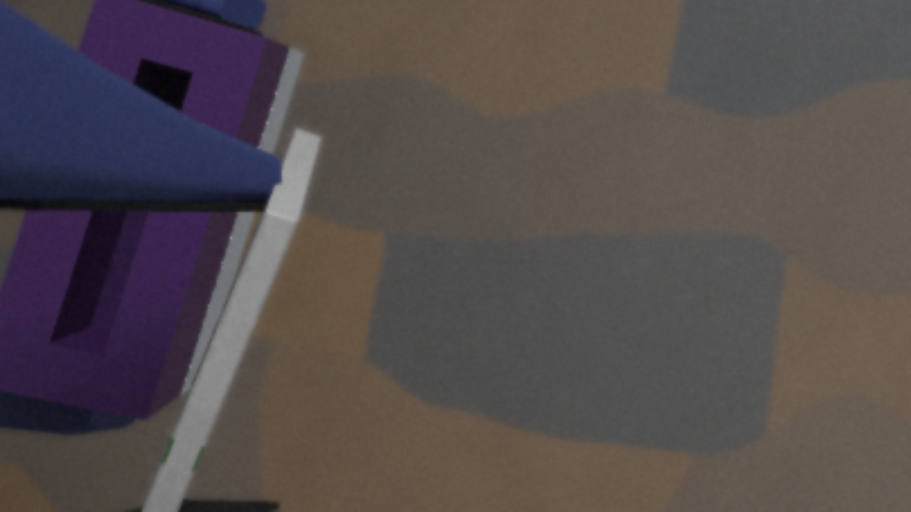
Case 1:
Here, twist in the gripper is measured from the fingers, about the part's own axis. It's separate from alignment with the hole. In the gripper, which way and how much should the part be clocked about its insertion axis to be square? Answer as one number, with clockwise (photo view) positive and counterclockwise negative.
-19°
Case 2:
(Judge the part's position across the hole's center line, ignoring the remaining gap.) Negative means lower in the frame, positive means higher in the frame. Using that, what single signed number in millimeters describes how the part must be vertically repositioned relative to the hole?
+4.4 mm
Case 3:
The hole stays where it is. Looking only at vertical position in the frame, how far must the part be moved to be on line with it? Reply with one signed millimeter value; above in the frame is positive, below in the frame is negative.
+4.4 mm
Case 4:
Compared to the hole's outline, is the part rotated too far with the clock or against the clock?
with
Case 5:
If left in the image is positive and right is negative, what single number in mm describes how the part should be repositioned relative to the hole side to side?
+11.1 mm
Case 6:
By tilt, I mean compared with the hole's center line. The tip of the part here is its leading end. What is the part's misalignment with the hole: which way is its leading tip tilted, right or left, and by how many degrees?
Left, 4 degrees
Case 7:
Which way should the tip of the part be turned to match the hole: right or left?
Right
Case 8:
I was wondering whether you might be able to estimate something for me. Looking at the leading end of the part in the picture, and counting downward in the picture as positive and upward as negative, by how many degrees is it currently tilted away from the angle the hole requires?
-11°
